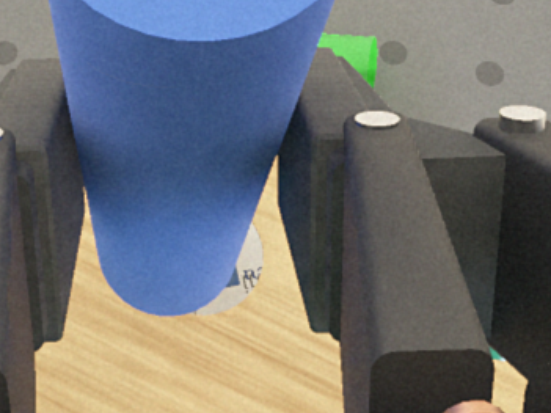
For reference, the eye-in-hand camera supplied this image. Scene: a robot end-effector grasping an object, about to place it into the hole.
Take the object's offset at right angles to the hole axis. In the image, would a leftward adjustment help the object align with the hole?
No
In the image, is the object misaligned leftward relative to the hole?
Yes
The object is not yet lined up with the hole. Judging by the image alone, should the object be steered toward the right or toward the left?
Toward the right
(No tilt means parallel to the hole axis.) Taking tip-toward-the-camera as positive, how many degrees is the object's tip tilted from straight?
-3 degrees
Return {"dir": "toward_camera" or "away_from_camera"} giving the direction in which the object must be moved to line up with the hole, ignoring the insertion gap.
{"dir": "away_from_camera"}
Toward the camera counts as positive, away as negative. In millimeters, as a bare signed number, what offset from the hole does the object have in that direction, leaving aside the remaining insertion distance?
7.3
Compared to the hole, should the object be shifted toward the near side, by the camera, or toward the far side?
Toward the far side, 7.3 mm.
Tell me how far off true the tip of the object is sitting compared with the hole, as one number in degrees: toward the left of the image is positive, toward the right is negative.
2°
